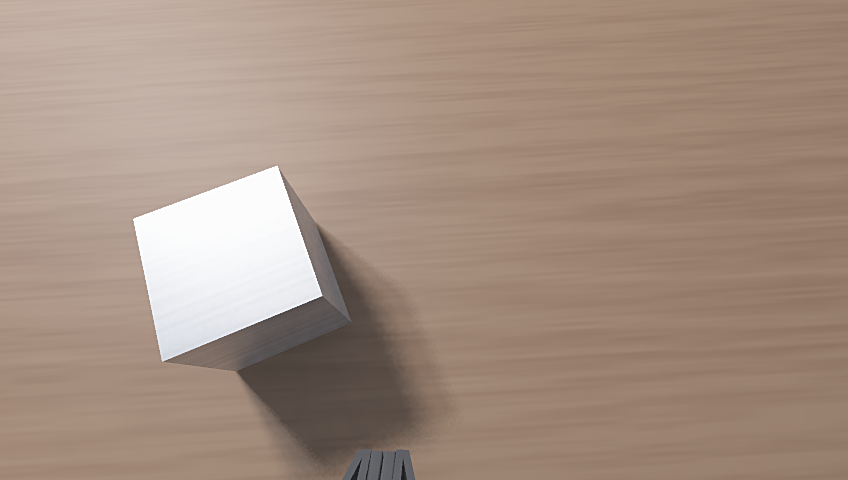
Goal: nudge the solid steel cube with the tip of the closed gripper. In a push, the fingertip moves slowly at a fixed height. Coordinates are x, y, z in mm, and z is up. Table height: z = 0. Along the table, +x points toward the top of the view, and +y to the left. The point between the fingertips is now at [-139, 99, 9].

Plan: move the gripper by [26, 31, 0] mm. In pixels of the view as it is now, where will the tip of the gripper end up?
[251, 335]

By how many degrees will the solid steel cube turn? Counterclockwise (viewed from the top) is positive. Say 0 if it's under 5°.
-21
